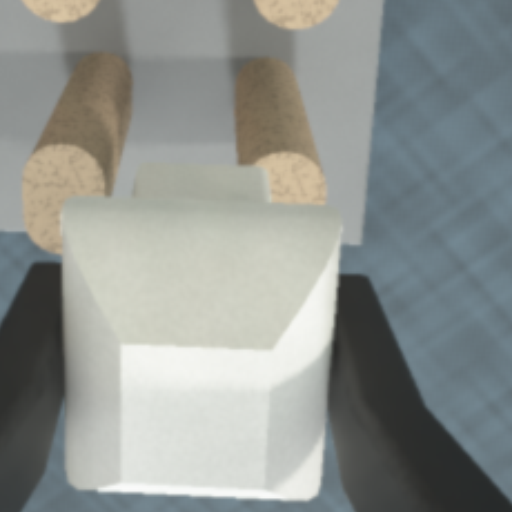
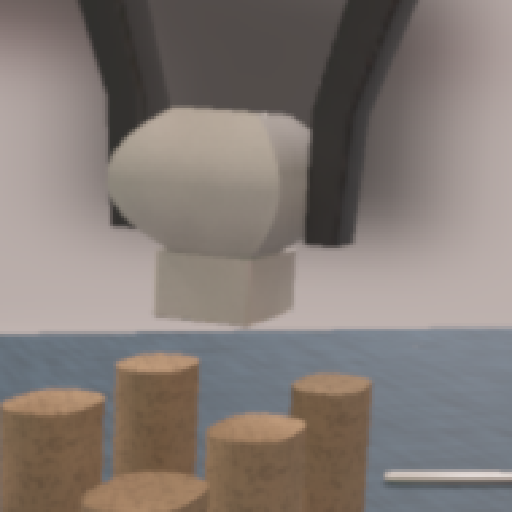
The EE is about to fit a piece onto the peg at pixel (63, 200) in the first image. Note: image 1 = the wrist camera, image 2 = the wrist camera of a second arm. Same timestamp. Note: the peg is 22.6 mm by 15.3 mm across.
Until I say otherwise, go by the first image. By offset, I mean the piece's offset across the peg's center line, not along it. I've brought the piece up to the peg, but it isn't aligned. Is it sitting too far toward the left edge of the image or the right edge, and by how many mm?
The right edge, 25 mm
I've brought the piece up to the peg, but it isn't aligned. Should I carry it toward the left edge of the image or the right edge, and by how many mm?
The left edge, 25 mm
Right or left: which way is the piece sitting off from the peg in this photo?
right
